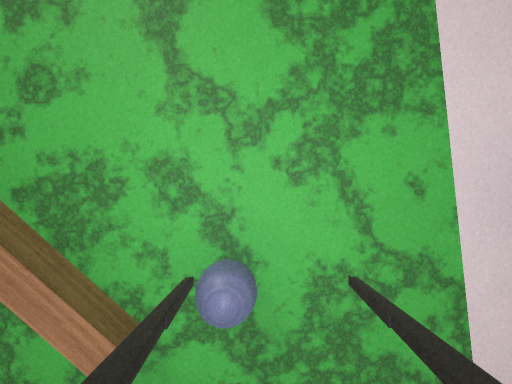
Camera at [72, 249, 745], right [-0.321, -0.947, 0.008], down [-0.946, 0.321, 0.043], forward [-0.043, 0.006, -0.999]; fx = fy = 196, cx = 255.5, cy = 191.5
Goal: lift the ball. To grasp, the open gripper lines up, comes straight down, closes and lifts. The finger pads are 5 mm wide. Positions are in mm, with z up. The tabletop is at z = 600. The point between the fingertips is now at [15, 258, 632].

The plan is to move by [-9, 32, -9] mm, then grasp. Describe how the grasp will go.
It's held firmly, and lifts cleanly.

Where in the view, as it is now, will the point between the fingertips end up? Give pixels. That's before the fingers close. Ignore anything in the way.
[227, 303]

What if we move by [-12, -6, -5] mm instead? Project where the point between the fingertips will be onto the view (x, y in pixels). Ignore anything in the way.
[286, 290]

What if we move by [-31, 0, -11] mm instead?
[284, 315]

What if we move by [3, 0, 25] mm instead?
[274, 302]
